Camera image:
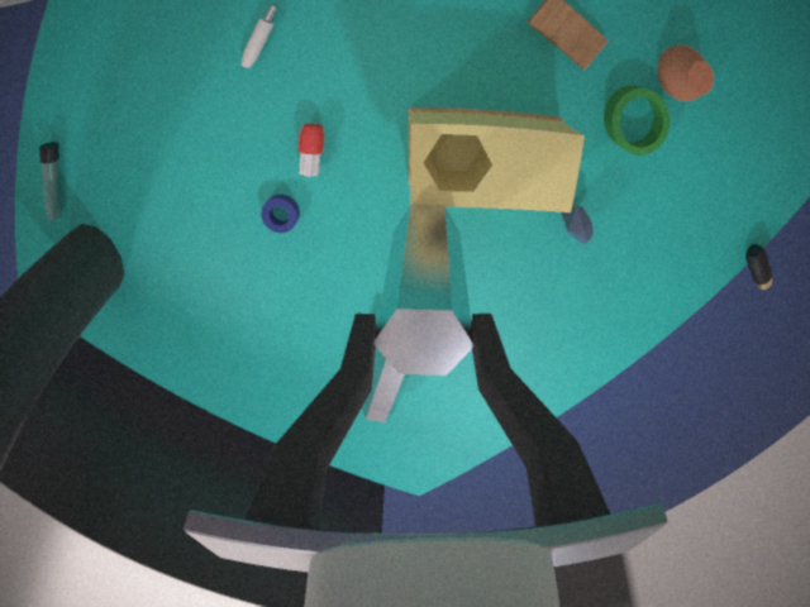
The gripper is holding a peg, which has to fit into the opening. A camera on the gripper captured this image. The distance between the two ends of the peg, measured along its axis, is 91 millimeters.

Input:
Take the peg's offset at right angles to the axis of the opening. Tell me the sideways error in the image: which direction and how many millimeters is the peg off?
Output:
Left, 22 mm
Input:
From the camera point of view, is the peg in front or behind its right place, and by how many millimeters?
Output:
Behind, 34 mm
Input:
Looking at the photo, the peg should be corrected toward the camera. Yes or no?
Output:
Yes
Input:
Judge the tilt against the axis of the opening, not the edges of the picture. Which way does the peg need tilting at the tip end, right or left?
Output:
Left
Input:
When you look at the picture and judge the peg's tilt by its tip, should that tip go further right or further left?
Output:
The tip should go further left.
